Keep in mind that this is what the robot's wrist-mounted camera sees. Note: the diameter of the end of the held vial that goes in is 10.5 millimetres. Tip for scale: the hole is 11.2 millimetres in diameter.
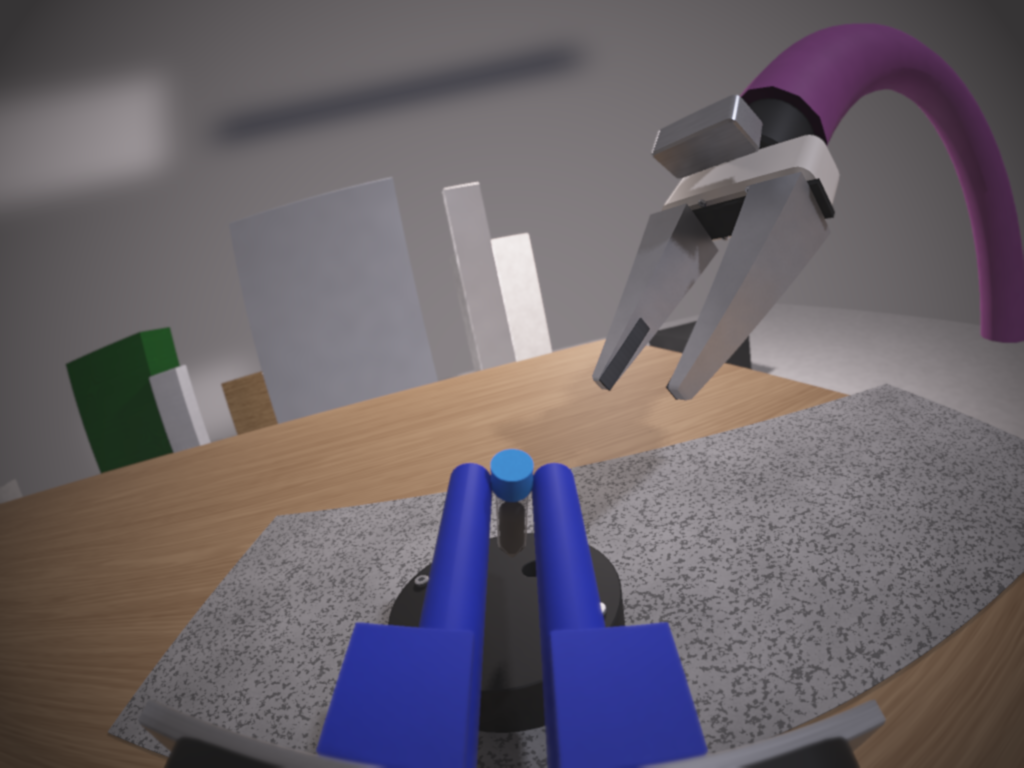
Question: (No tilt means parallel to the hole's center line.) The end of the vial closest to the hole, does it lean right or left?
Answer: It leans left.

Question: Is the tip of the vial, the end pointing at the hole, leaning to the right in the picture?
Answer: No

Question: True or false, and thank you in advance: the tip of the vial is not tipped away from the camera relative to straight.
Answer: False

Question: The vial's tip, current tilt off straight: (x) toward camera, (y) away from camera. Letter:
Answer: y

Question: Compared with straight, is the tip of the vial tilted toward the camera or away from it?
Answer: The tip is tilted 26° away from the camera.

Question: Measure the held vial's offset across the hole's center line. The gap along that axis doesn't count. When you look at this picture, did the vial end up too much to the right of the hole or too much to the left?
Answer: left

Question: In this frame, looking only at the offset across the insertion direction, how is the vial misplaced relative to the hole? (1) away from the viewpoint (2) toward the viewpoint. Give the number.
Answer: 2
